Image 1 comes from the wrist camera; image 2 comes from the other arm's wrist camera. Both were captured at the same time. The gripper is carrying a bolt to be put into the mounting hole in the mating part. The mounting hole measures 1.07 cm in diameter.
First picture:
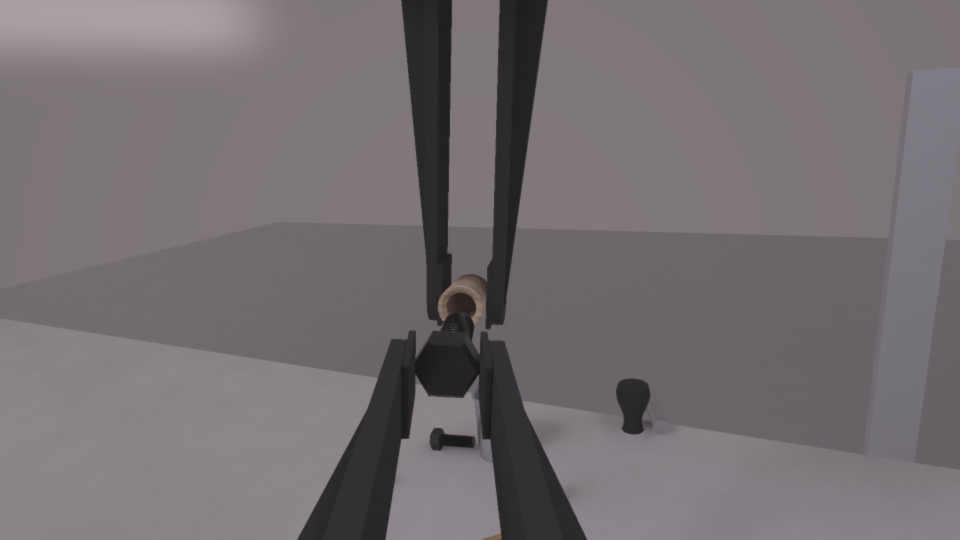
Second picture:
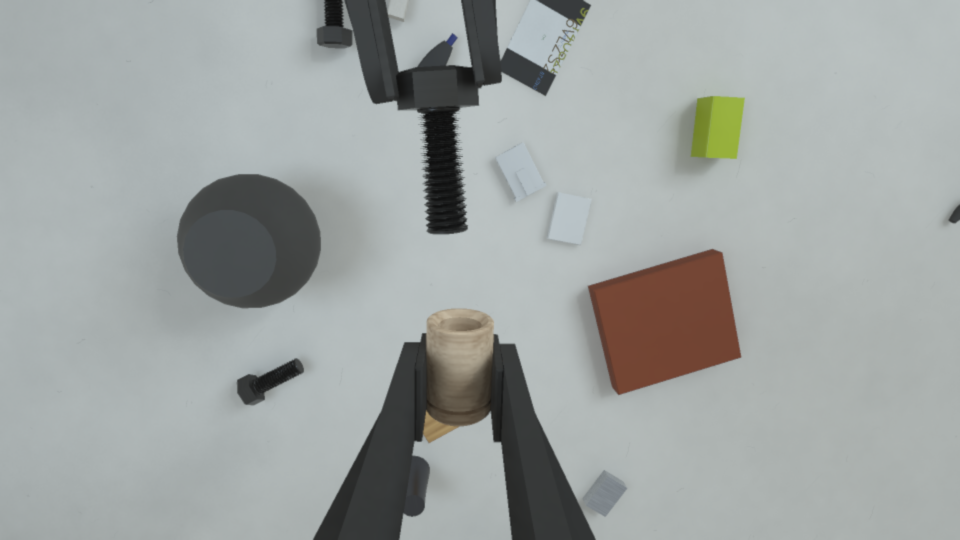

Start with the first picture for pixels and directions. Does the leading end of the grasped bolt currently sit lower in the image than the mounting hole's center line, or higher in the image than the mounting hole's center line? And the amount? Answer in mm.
Lower, 0.5 mm
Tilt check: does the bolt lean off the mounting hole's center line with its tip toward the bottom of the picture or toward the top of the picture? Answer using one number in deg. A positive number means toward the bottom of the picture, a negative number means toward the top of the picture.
-4.0
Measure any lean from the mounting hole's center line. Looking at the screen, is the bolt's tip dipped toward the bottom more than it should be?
No
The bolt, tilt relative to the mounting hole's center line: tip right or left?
Left
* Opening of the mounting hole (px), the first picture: x=460, y=308
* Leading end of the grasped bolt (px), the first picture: x=459, y=325
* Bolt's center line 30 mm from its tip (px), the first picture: x=448, y=362
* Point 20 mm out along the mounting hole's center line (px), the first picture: x=449, y=322
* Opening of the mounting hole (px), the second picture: x=460, y=319
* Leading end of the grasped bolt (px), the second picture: x=447, y=231
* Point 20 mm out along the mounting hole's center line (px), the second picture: x=462, y=239
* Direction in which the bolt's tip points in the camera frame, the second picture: [0.06, 0.97, 0.23]
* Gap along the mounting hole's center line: 21.8 mm
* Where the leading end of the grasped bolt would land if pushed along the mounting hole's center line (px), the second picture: x=446, y=318
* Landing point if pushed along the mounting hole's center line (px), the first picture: x=470, y=310
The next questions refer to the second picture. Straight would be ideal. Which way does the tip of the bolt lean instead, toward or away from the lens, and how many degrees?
Toward the lens, 3.9°
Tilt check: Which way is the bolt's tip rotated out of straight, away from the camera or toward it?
The tip is rotated 3.9° toward the camera.
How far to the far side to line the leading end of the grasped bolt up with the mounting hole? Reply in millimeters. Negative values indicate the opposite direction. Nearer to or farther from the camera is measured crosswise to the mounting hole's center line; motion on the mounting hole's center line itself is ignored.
-0.4
